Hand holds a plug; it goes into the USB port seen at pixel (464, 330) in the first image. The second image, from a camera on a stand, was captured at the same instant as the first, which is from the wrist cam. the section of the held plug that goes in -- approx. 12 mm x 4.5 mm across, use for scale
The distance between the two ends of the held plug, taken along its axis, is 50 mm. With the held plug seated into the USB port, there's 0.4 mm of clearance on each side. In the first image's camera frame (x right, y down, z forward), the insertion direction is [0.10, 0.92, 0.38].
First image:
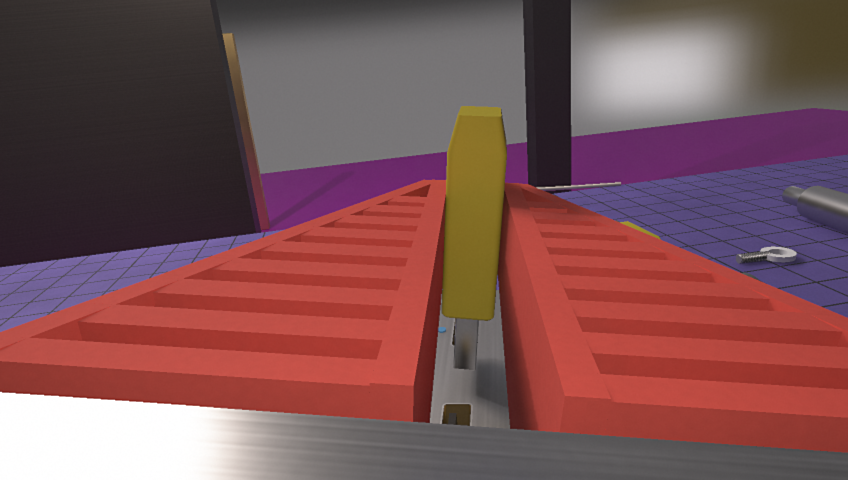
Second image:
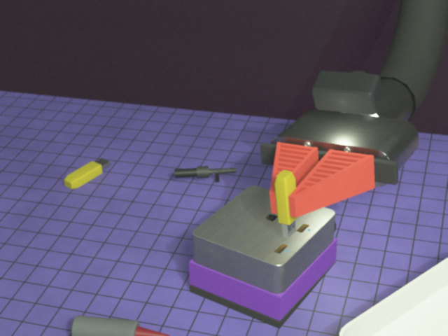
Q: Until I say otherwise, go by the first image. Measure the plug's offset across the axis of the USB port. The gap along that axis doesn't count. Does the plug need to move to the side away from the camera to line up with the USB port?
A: Yes
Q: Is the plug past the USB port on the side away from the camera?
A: No
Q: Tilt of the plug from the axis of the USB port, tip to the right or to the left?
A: left
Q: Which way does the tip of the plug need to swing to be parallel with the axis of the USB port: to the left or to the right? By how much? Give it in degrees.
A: right, 7°
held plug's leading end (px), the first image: (466, 352)
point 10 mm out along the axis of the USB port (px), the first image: (461, 292)
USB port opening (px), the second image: (280, 248)
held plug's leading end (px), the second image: (289, 234)
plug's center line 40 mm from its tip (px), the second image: (285, 185)
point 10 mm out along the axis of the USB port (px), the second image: (281, 237)
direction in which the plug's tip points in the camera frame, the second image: [0.11, 0.90, 0.43]
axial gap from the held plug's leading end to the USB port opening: 3.9 mm
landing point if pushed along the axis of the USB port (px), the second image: (289, 238)
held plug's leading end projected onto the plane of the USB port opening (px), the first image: (467, 368)
